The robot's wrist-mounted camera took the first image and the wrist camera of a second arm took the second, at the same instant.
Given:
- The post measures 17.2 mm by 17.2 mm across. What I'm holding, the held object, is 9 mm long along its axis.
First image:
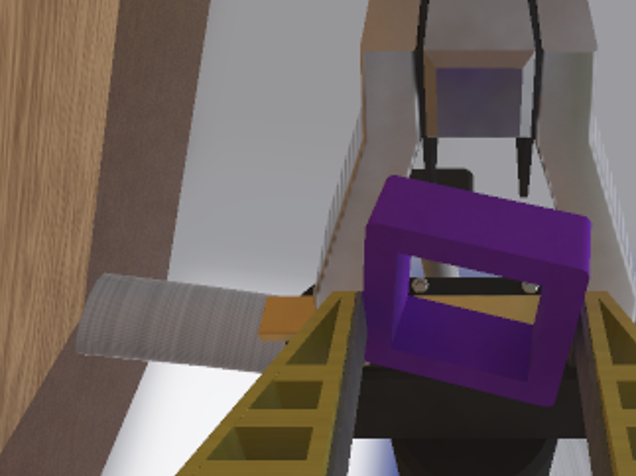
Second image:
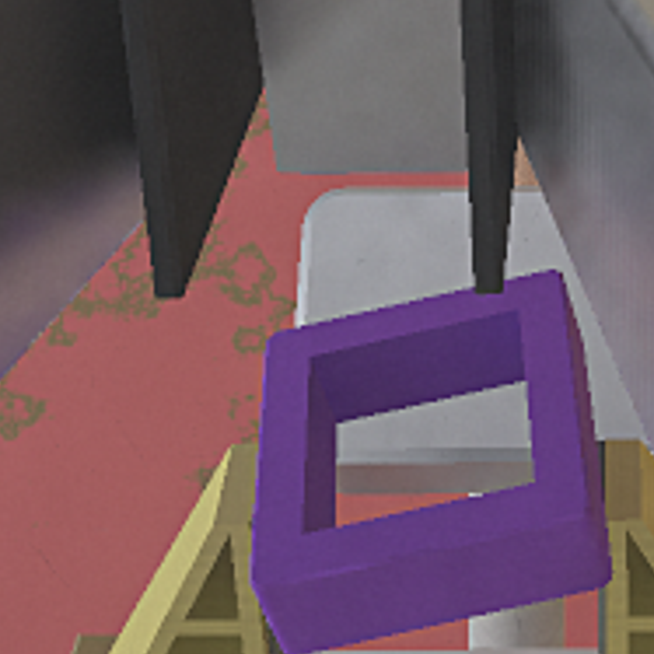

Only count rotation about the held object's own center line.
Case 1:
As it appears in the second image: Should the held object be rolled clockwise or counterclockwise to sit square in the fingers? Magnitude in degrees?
Clockwise, 6 deg
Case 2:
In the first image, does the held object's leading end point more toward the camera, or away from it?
Away
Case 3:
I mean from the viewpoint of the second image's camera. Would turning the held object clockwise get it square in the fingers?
Yes
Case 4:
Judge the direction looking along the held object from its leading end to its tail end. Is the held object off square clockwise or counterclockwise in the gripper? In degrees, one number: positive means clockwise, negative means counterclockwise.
-6
